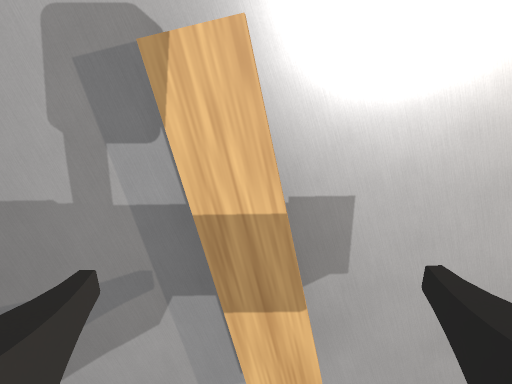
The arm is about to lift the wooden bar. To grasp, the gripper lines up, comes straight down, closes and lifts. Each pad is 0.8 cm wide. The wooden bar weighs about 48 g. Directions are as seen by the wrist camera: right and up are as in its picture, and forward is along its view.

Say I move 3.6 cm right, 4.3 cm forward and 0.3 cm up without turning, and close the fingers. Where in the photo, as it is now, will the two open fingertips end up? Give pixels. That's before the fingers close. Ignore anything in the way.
[235, 247] and [467, 244]

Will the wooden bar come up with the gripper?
No.
